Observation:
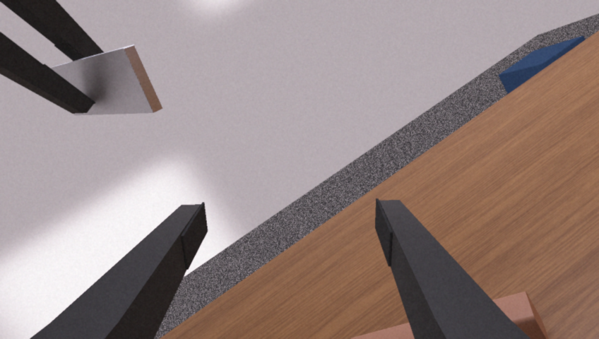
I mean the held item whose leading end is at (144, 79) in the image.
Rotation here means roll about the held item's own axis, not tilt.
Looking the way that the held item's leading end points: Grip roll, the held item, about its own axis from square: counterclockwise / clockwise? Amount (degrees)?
27° counterclockwise
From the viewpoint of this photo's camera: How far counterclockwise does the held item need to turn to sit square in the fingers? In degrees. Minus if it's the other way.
27
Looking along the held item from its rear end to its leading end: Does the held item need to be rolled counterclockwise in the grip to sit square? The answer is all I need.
no
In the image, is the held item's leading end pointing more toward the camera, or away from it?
toward
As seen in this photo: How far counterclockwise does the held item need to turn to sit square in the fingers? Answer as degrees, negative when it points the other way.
27
